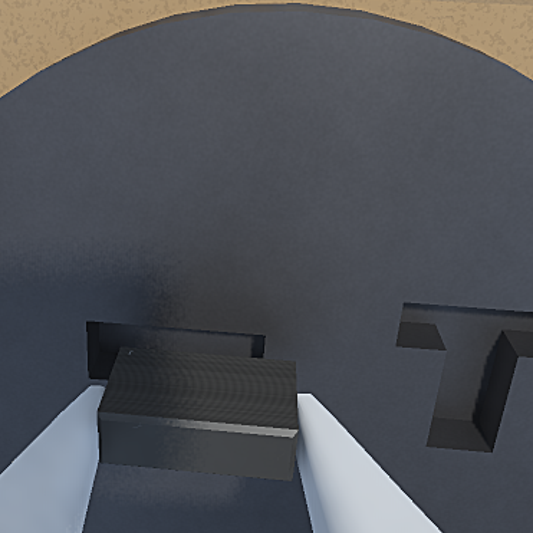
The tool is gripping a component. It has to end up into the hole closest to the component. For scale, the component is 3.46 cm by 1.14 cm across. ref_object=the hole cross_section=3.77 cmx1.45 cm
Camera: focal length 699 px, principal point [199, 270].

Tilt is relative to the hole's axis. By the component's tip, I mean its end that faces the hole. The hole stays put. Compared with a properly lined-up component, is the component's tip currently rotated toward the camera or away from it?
The tip is rotated 2° toward the camera.
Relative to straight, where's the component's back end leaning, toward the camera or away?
It's leaning away from the camera.
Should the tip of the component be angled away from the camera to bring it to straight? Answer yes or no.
yes
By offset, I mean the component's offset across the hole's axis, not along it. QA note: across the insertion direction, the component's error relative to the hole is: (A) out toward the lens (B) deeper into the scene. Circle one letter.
A
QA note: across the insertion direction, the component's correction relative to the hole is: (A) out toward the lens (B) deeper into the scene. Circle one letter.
B
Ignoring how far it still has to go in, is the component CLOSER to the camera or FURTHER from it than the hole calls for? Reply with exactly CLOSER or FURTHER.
CLOSER
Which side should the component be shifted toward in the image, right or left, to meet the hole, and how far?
Left, 7 mm
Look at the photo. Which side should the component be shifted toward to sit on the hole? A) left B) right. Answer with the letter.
A
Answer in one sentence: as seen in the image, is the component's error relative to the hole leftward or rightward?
Its error is rightward.
